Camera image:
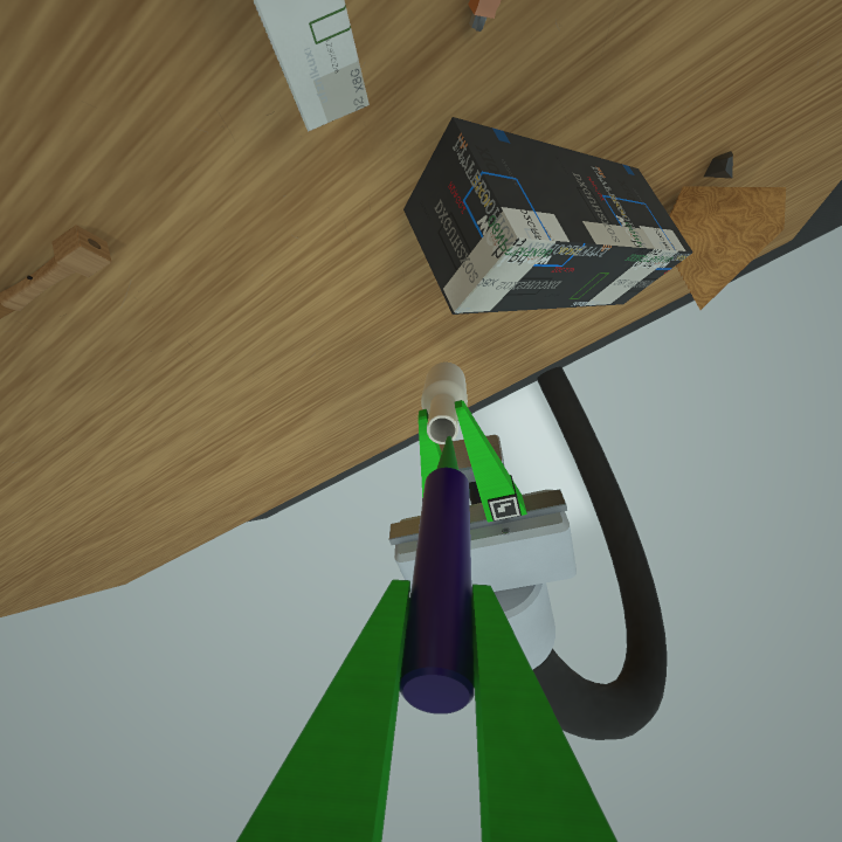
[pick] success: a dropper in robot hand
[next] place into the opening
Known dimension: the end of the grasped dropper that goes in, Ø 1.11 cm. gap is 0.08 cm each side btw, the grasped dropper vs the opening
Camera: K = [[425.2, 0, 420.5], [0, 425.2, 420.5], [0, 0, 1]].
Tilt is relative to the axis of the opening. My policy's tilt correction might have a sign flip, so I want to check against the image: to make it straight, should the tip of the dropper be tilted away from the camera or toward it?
The tip should be tilted away from the camera.
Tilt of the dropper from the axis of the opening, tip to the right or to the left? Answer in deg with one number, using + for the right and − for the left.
1
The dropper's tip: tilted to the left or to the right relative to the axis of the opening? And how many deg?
Right, 1 deg
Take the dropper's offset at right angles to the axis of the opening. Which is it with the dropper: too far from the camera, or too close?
Too close to the camera, 3.5 mm.
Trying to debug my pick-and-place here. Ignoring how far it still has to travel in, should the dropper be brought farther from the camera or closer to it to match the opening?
Farther
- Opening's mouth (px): (442, 430)
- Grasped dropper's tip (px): (449, 438)
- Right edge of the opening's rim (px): (455, 430)
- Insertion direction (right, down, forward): [0.07, -0.35, 0.93]
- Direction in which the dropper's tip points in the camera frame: [0.08, -0.47, 0.88]
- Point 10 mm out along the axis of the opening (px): (441, 438)
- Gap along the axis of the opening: 17.9 mm
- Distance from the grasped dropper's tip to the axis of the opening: 4.8 mm
